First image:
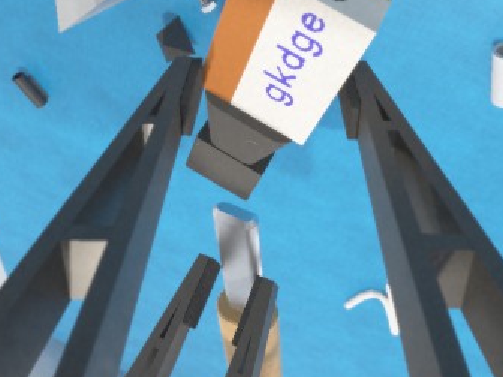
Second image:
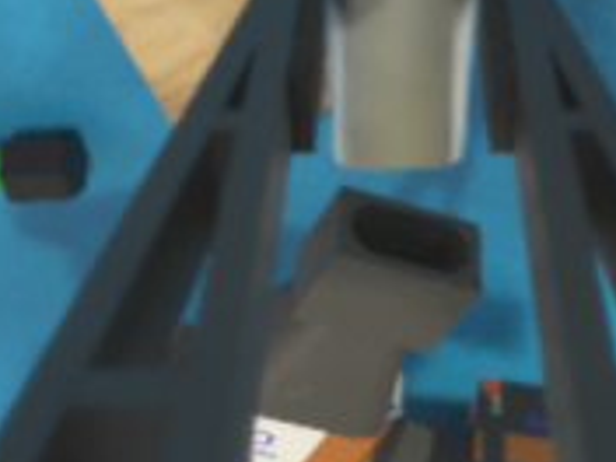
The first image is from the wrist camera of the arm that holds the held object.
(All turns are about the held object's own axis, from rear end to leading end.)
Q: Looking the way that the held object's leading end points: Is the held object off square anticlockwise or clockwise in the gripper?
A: clockwise
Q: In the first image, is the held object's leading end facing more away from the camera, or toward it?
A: away
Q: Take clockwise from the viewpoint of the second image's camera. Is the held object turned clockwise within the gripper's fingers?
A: no
